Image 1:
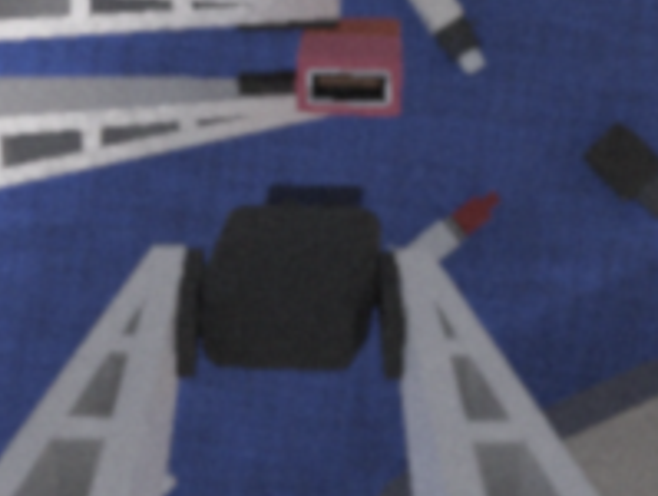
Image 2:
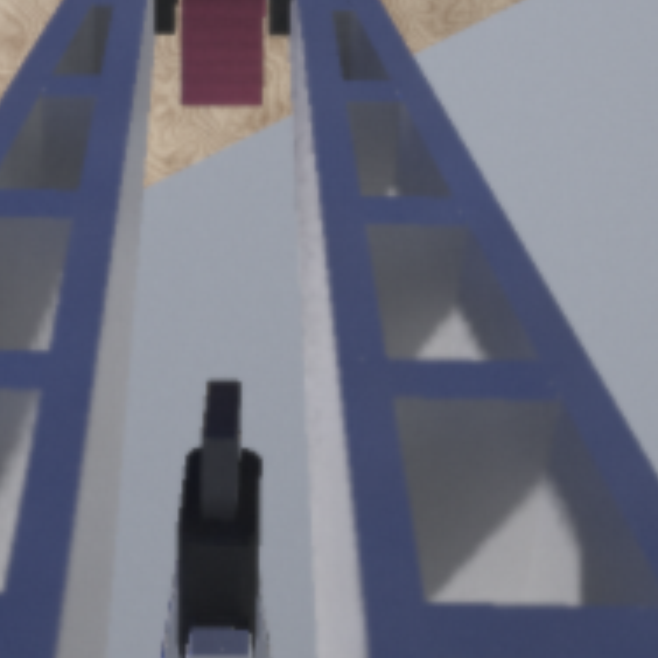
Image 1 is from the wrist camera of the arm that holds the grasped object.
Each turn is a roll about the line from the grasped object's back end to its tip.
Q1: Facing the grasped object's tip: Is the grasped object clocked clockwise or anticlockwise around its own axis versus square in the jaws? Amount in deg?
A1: clockwise, 3.5°

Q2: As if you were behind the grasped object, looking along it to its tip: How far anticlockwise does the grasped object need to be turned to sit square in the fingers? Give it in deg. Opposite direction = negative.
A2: -3.5

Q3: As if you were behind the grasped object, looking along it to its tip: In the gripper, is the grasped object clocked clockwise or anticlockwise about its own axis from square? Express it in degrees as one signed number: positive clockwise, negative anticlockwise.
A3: -3.5
